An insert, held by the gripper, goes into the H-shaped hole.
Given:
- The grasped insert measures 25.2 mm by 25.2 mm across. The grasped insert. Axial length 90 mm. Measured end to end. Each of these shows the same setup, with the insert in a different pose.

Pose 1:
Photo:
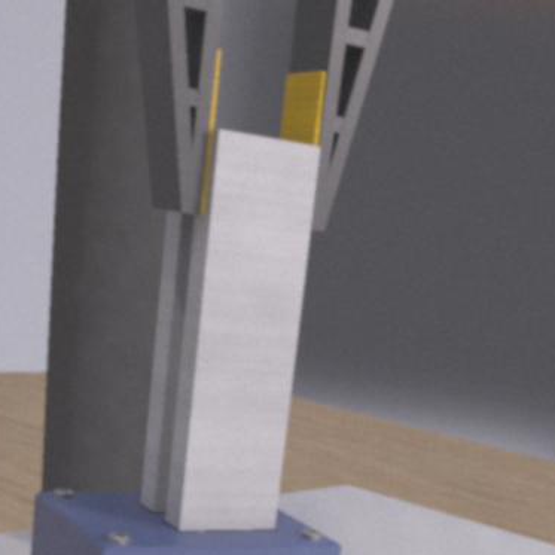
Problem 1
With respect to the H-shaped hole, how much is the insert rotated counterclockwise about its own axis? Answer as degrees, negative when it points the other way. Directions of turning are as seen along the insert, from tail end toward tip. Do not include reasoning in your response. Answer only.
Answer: 0

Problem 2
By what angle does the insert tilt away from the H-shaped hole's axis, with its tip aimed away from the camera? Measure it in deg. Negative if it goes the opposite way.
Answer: 0
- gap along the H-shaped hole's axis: 0 mm

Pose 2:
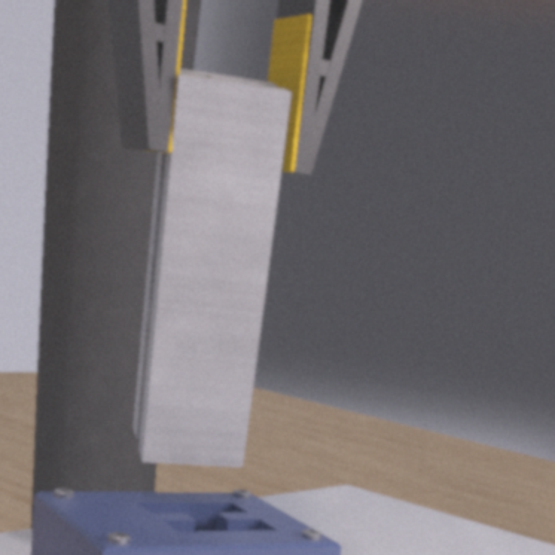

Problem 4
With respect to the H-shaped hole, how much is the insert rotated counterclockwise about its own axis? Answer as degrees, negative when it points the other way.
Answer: -15

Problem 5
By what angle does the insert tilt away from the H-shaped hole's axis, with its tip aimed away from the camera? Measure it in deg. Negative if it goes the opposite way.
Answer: 9
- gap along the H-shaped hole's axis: 14 mm

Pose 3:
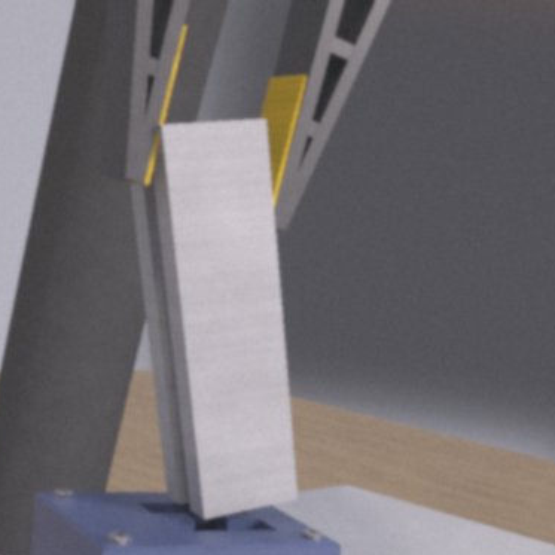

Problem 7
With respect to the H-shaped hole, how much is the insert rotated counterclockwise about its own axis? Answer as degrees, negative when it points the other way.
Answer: -1

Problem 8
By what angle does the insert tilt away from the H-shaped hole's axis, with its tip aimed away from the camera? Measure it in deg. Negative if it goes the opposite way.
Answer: 3
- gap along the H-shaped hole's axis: 4 mm

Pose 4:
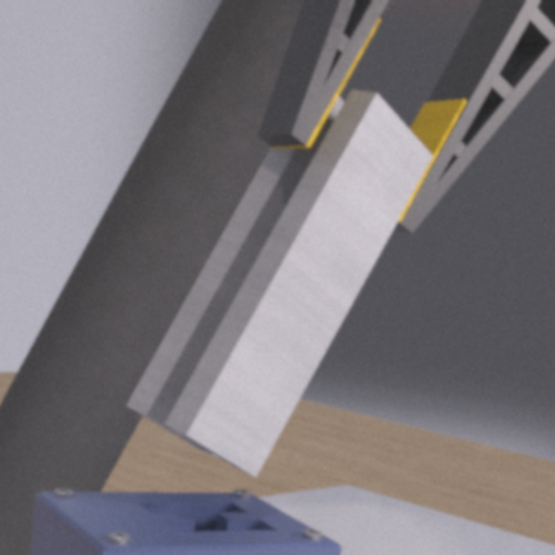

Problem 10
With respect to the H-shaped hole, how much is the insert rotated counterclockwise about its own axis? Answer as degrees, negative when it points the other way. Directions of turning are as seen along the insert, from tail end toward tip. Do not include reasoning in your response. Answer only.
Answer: 14

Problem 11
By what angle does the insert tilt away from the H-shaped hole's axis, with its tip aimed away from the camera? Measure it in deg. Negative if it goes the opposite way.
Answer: -14
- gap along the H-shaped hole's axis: 19 mm

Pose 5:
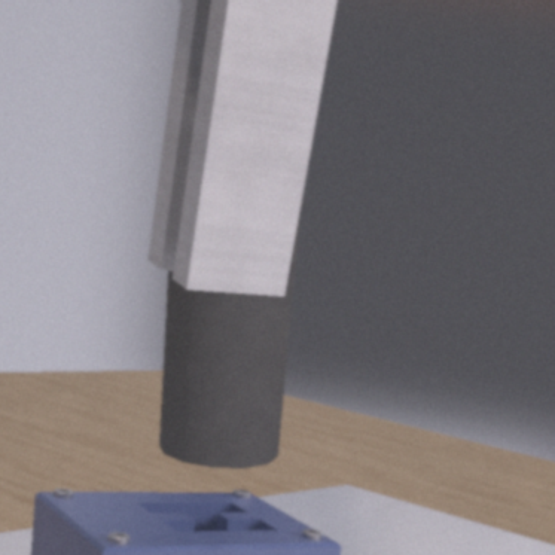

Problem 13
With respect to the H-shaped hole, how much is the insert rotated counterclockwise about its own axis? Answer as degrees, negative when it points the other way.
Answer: 0

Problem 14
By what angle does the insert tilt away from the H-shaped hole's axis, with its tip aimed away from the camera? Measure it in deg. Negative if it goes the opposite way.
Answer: 10
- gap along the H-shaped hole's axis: 58 mm

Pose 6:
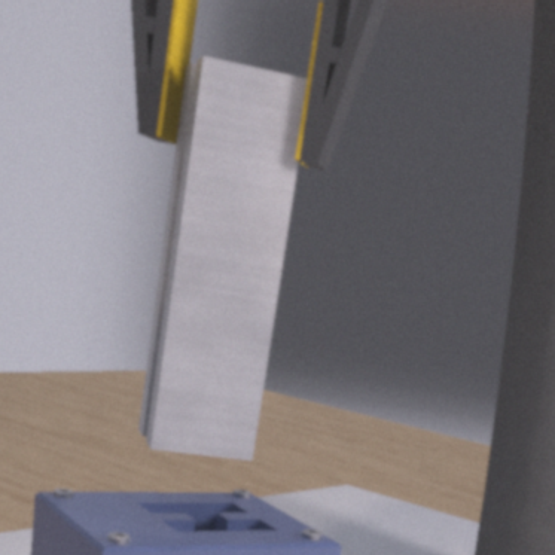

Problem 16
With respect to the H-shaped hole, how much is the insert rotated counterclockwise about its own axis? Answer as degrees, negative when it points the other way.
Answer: -14

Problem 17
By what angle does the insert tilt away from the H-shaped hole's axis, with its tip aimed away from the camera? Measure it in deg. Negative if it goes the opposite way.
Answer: -1
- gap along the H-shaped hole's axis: 16 mm

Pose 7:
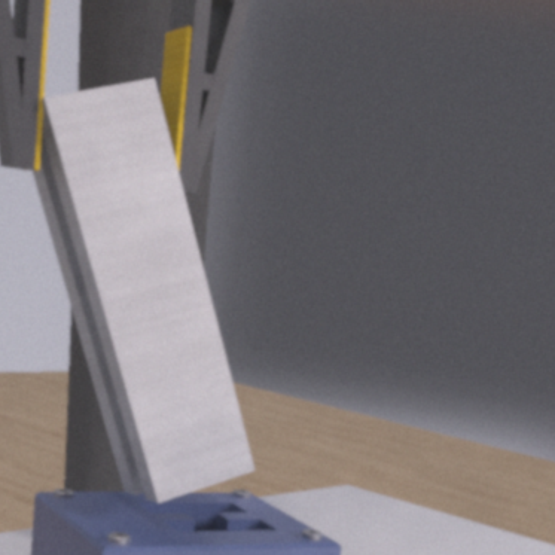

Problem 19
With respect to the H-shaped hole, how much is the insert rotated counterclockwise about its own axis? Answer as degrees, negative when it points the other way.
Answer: -2
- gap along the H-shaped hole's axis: 9 mm

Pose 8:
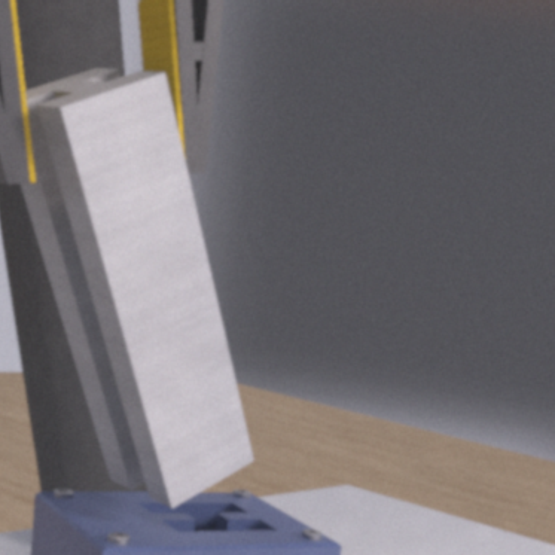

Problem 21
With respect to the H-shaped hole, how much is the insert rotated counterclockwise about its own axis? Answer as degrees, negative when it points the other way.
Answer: 14

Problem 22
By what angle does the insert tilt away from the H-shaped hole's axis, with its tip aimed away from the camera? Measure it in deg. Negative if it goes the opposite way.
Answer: 17
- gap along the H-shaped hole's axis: 12 mm
